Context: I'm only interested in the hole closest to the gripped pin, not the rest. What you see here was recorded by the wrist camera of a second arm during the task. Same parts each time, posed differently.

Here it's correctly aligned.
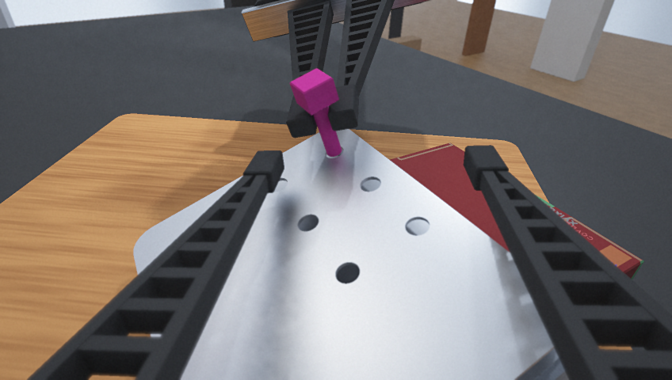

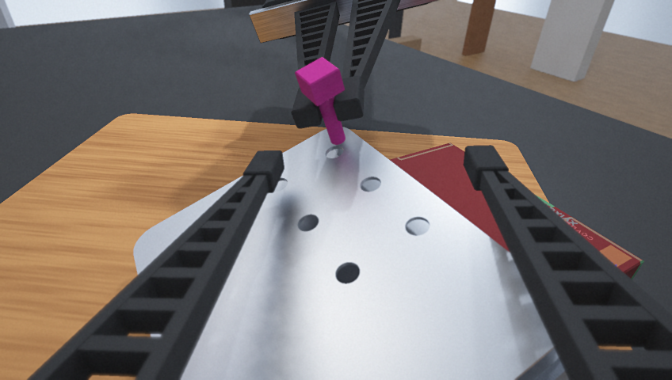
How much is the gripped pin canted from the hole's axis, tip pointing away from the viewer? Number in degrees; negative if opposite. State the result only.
5
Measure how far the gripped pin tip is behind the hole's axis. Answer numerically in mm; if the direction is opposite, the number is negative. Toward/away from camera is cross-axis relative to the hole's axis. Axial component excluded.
3.7
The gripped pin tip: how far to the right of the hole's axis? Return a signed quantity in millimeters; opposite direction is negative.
3.2
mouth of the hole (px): (334,151)
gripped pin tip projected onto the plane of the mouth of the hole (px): (339,144)
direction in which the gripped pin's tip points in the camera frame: [0.23, 0.63, 0.74]

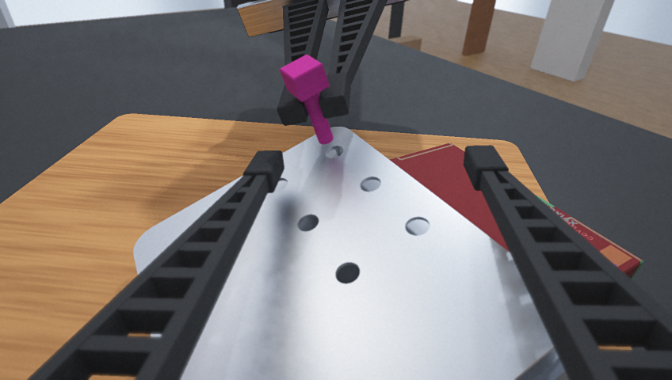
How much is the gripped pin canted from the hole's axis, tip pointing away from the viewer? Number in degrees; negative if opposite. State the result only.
1
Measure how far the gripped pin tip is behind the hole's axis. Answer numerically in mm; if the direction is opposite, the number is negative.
3.3
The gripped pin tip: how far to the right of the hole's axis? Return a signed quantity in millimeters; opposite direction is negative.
-1.7
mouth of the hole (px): (334,151)
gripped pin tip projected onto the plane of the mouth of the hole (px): (329,148)
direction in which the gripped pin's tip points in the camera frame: [0.25, 0.68, 0.69]

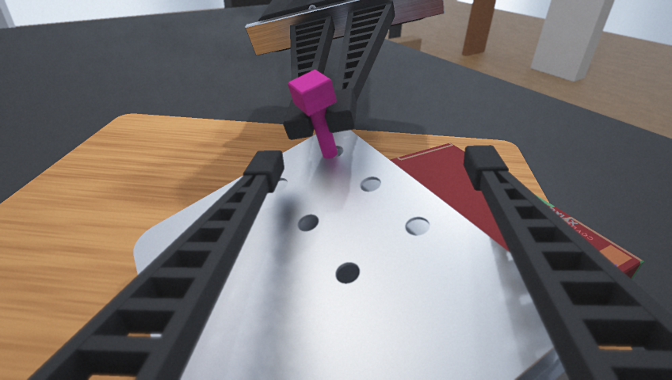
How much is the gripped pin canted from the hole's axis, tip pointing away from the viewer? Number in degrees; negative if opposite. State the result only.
0
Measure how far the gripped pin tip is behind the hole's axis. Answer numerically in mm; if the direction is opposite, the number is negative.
-0.7
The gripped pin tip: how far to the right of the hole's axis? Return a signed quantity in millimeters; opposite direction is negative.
-2.0
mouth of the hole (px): (334,151)
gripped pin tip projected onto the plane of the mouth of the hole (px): (330,154)
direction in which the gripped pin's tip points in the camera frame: [0.22, 0.71, 0.67]

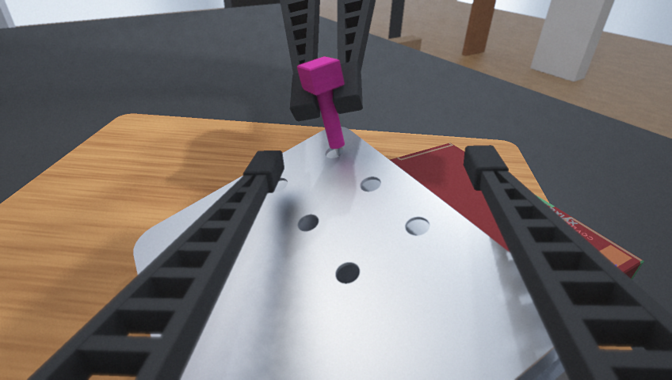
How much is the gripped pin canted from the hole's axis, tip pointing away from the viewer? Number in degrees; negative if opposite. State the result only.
-13
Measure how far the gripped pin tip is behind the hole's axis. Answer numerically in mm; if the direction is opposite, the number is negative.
-0.9
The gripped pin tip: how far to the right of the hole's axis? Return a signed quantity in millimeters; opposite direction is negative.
2.0
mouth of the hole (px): (334,151)
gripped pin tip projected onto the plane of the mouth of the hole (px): (339,151)
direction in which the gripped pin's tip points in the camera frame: [0.21, 0.84, 0.50]

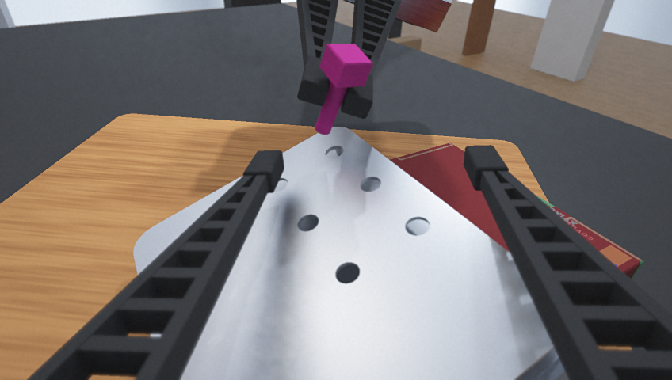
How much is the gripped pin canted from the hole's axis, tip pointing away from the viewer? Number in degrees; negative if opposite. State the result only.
10
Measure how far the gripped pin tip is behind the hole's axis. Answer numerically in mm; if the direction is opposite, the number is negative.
0.6
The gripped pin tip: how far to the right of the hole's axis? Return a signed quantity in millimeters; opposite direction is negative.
-1.7
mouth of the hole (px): (334,151)
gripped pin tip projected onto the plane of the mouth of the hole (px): (330,152)
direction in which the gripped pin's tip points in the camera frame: [-0.30, 0.65, 0.70]

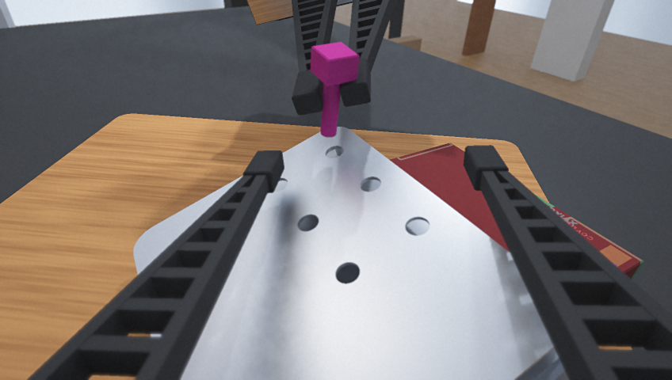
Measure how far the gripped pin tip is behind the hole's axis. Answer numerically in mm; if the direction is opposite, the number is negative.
-0.1
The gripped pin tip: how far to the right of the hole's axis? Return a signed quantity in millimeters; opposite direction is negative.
0.1
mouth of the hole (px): (334,151)
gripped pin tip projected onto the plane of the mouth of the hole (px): (334,151)
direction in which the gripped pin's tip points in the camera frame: [-0.08, 0.73, 0.67]

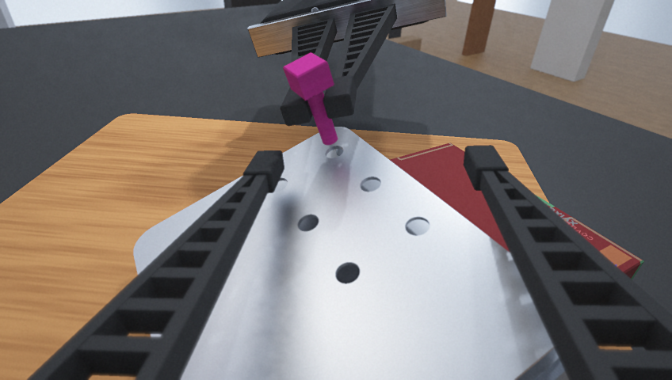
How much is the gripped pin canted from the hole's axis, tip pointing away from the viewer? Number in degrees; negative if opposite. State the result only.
0
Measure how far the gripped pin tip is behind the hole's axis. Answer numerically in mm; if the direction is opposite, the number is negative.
-0.4
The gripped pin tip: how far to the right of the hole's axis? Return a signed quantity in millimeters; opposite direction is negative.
-0.1
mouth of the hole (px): (334,151)
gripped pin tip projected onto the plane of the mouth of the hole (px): (334,152)
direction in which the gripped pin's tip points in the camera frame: [0.25, 0.69, 0.67]
